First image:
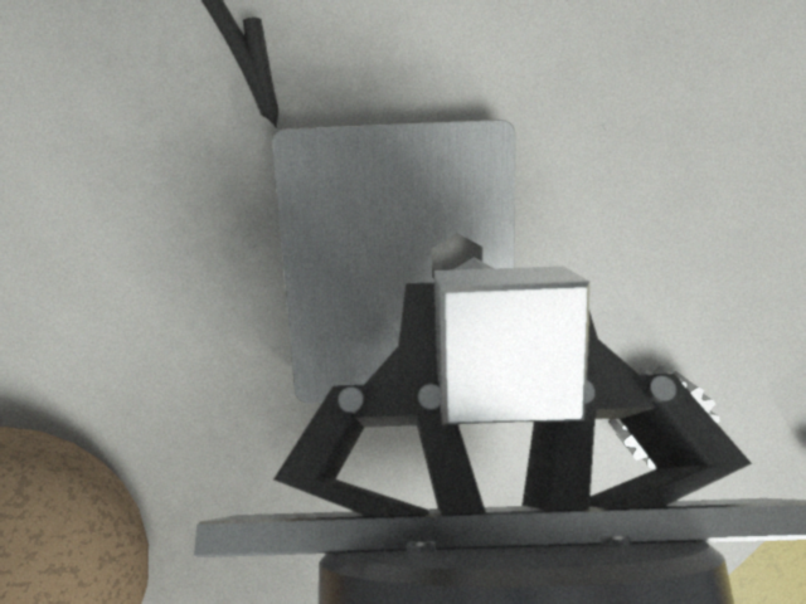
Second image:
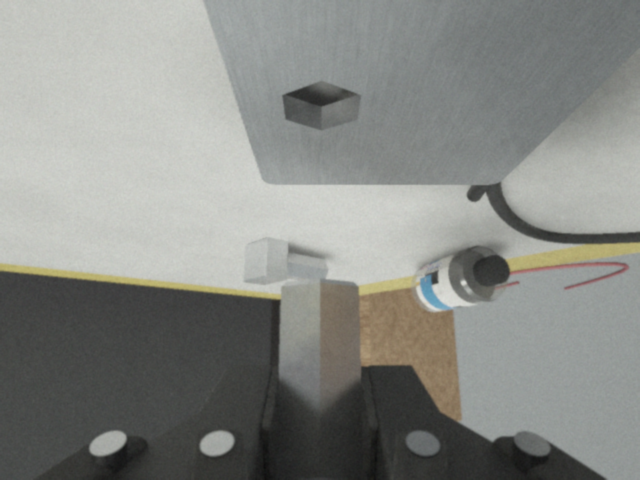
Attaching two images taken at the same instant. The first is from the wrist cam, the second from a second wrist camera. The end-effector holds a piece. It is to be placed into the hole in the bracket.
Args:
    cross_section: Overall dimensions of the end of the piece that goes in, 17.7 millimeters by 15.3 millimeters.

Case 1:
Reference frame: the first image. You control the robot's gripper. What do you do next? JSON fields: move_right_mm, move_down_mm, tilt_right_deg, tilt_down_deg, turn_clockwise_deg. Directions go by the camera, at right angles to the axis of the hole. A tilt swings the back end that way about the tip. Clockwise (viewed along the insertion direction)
{"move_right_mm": -0.4, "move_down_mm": -0.6, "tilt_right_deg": 0, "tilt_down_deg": 0, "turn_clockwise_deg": 0}

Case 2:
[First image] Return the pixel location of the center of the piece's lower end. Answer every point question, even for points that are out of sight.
(473, 289)

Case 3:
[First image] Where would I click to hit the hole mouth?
(457, 262)

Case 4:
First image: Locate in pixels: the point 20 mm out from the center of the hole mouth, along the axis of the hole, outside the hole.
(463, 272)

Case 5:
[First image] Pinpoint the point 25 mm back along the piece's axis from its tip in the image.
(487, 312)

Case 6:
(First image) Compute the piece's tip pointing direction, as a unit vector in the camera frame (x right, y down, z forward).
[0.00, -0.23, 0.97]

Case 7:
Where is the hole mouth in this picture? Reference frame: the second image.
(321, 108)

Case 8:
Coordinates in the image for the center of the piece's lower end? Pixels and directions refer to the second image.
(320, 284)

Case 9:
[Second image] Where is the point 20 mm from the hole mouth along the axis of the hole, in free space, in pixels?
(321, 186)

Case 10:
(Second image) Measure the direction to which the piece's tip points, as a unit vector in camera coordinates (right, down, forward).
[0.00, -0.96, 0.27]

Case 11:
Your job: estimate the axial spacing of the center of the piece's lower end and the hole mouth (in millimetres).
42

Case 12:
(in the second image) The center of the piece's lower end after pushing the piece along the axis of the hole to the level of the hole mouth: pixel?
(320, 106)

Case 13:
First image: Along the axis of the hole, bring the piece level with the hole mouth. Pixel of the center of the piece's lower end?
(458, 264)
